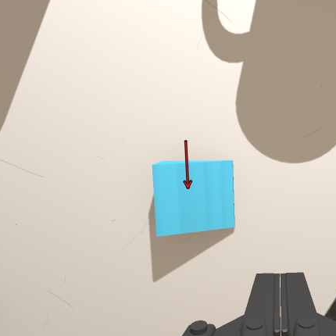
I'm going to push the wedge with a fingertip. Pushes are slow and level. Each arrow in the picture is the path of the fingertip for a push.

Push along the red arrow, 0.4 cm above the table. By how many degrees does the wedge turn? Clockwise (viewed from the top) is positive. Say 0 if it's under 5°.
0

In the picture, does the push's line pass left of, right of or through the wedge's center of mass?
Through it

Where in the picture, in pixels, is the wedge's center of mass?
(187, 196)

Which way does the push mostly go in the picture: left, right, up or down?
down

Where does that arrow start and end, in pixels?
From (185, 141) to (188, 187)
